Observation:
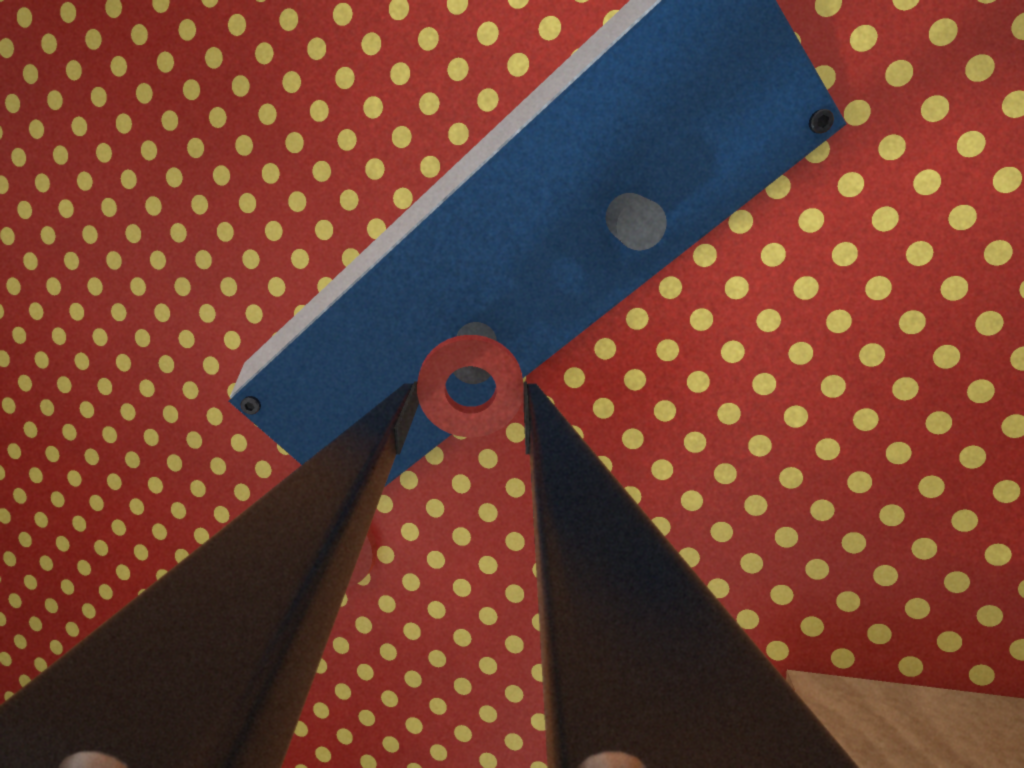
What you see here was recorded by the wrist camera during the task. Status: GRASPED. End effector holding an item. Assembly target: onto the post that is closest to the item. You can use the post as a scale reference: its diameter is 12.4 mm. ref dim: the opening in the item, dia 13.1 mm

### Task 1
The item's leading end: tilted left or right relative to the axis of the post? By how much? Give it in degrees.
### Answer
3° left
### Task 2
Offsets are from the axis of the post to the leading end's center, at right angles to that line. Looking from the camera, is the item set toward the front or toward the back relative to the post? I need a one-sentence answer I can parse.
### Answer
It is set toward the back.
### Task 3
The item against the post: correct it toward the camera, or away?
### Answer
toward the camera
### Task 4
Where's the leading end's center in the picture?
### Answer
[470, 383]
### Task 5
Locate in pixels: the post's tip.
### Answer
[472, 363]
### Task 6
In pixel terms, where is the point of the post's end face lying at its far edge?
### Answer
[469, 383]
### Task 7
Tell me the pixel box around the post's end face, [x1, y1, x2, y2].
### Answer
[450, 341, 495, 383]
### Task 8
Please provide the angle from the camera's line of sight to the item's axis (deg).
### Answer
23
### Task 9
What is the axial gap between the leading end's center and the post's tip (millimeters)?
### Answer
11
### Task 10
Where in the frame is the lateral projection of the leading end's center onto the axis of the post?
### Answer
[470, 377]
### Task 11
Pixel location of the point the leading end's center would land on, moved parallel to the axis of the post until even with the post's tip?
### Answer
[473, 368]
